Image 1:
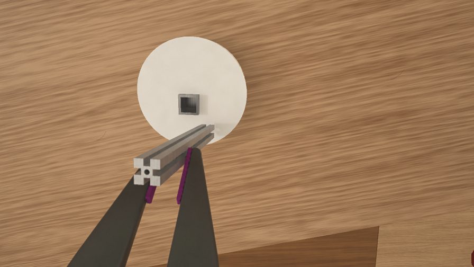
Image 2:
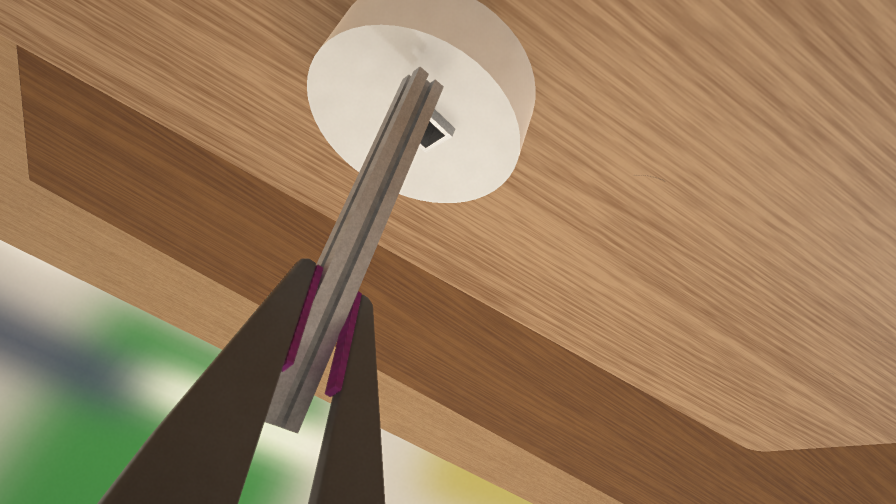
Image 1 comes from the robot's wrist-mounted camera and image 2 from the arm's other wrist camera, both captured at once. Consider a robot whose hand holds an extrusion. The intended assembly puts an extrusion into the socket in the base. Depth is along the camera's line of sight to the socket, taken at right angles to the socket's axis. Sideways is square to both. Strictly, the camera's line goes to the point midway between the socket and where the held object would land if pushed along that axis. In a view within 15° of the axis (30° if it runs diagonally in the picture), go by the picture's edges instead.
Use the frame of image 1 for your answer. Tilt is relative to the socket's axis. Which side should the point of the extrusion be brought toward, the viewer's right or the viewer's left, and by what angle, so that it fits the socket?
The viewer's left, 9°
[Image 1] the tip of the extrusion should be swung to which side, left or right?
left
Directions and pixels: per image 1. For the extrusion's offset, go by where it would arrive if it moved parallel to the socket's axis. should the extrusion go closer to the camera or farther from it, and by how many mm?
closer to the camera, 9 mm
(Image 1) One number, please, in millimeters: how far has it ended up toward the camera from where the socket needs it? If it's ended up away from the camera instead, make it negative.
-9 mm
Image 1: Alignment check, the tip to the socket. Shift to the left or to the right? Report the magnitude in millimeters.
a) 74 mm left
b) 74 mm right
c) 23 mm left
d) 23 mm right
c
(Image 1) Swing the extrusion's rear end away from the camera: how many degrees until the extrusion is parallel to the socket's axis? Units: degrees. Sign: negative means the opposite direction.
4
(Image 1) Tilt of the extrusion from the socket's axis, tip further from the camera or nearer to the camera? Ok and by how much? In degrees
4° further
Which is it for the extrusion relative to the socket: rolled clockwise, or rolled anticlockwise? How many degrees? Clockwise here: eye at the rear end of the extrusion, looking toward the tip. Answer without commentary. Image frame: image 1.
0°
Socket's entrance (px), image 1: (188, 105)
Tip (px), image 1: (207, 130)
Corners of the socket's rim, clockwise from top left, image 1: (180, 97), (196, 97), (196, 112), (180, 112)
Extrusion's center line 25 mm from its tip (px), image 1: (200, 136)
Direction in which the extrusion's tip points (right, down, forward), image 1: [0.09, -0.14, 0.99]
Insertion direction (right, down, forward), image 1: [0.00, -0.28, 0.96]
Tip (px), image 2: (423, 82)
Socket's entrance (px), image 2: (423, 131)
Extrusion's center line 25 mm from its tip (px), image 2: (395, 144)
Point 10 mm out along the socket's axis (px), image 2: (414, 150)
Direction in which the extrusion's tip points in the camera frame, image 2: [0.31, -0.87, 0.39]
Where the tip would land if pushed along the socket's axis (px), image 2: (426, 77)
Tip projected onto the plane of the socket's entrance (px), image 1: (208, 129)
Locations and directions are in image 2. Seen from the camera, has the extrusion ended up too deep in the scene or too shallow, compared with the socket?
Too shallow
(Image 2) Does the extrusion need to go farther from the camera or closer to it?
Farther from the camera, by 23 mm.
